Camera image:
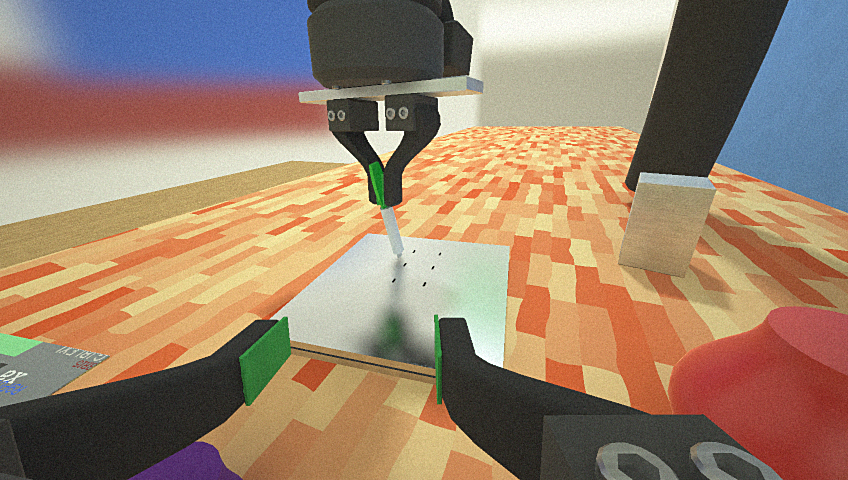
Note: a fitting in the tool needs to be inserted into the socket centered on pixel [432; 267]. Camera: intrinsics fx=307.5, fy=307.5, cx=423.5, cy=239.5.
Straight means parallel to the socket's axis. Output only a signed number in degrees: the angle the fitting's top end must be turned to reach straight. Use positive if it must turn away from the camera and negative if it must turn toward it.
11
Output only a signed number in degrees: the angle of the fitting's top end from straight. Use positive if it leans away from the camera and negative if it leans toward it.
-11
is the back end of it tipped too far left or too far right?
left
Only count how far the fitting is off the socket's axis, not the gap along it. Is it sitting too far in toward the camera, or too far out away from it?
Too far out away from it
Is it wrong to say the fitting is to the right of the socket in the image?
Yes
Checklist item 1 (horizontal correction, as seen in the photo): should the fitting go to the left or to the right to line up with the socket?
Right
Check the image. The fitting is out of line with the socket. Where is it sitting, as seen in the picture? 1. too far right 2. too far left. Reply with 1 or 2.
2
